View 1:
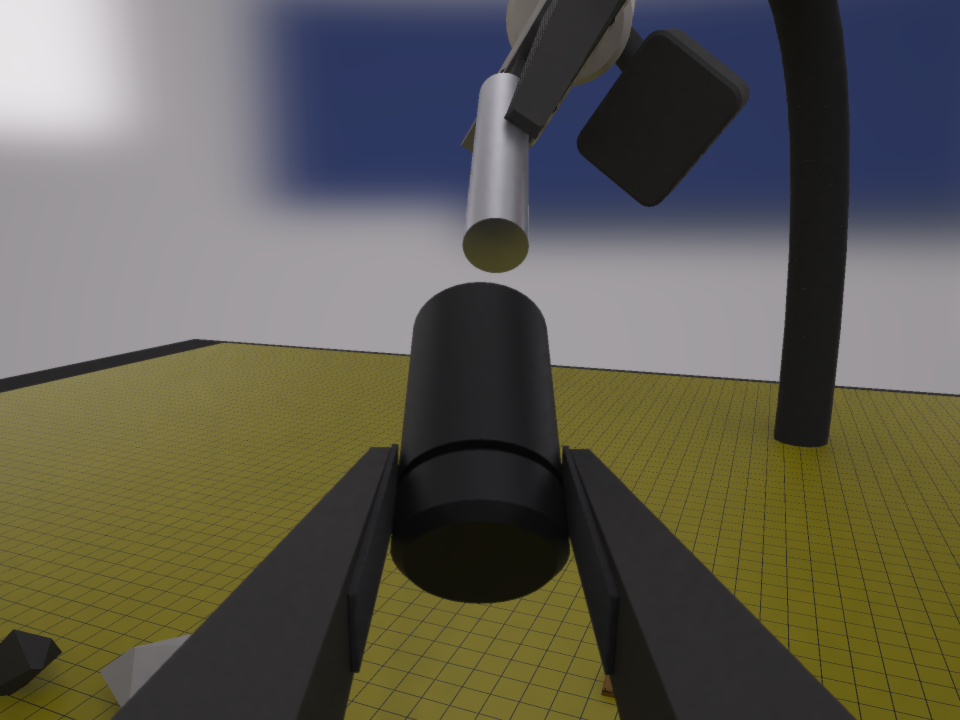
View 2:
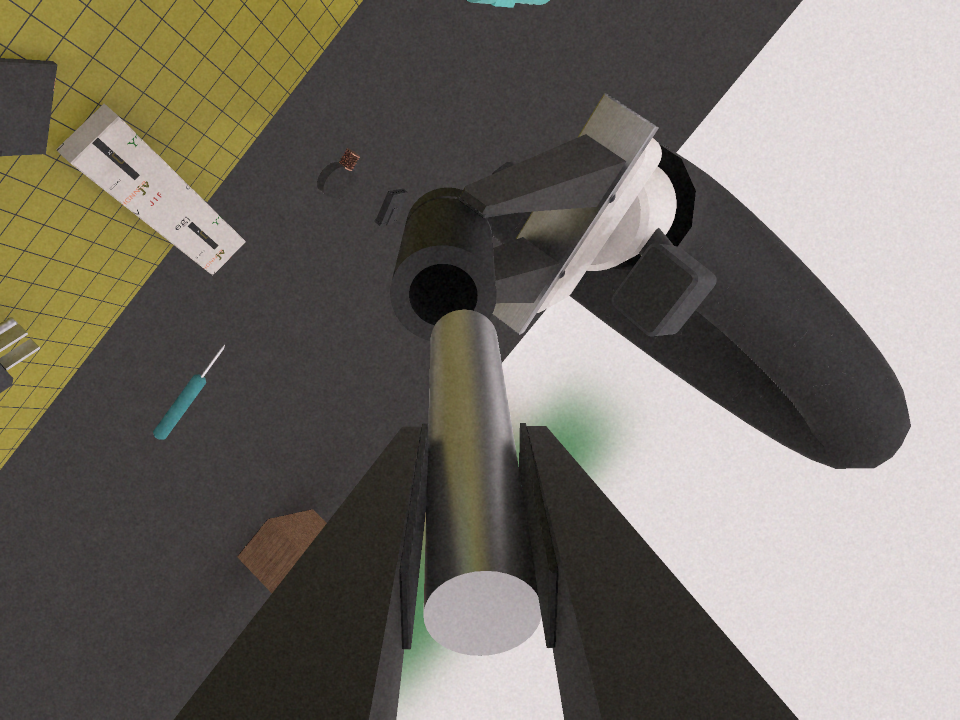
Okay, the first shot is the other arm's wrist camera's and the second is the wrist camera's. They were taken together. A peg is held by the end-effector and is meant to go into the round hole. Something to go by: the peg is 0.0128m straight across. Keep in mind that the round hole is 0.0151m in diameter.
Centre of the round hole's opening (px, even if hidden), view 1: [479, 336]
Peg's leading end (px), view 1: [495, 246]
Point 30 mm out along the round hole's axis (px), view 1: [479, 240]
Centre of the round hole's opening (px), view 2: [443, 295]
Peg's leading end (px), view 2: [464, 340]
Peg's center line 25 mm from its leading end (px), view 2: [468, 409]
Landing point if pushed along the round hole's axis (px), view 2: [464, 292]
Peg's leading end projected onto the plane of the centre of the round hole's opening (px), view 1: [497, 319]

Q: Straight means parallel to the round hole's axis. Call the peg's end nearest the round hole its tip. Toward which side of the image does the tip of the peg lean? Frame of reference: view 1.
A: Left

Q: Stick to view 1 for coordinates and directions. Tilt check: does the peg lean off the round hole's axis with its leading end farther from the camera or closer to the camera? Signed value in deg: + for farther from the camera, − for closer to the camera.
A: 1

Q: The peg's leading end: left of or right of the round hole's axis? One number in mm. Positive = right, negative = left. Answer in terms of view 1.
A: 3.1

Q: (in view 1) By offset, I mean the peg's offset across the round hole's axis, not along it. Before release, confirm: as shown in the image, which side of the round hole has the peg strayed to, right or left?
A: Right

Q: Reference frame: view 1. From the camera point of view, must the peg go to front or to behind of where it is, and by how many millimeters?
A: To behind, 3.6 mm
